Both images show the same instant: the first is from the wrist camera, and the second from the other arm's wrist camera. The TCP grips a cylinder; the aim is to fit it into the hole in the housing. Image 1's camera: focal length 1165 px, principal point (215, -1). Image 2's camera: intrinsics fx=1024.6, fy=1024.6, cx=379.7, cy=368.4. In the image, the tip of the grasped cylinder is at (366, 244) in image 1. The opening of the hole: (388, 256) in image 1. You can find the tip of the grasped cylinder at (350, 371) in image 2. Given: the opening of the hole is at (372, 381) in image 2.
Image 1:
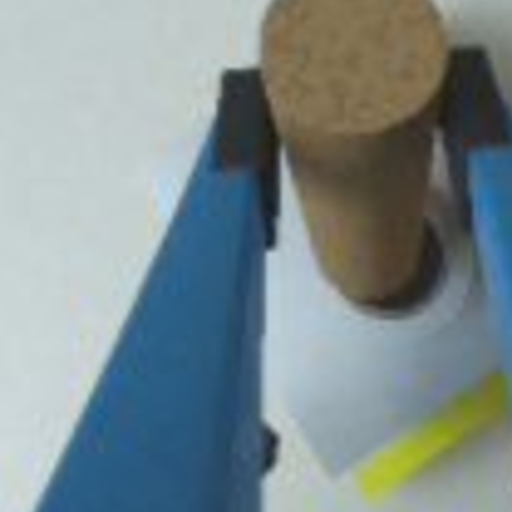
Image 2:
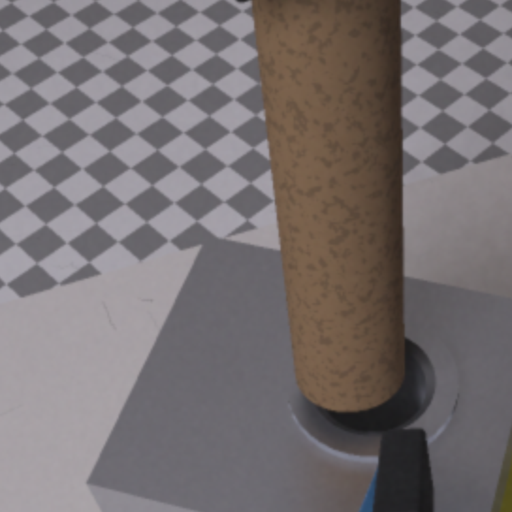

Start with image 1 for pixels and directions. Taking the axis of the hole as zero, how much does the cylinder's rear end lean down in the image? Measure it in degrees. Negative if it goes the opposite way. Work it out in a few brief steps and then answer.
Tip at (366, 244)
50 mm back along its center line: (360, 172)
If it were straight, that would be at (318, 227)
The difference has a component of 54.7 px up in the image
At about 7.2 px/mm, that's 54.7 / 7.2 = 7.6 mm
Its rear end leans asin(7.6 / 50) = 9° that way, so its tip points down in the image
Final answer: -9
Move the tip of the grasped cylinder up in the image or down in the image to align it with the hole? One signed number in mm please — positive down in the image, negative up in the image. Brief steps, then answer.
Tip at (366, 244), hole at (388, 256)
Gap along the axis ≈ 4.4 mm
Pushed straight in, it lands at (369, 245)
Its miss has a component of 10.5 px up in the image
Scale that way ≈ 5.59 px/mm
Offset = 10.5 / 5.59 = 1.9 mm
Final answer: +1.9
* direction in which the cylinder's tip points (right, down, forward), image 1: [0.13, 0.39, 0.91]
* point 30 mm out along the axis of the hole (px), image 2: (368, 275)
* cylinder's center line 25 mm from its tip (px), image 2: (343, 260)
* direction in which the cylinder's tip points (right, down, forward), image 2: [0.02, 0.71, 0.71]
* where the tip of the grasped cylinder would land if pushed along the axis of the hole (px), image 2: (351, 385)
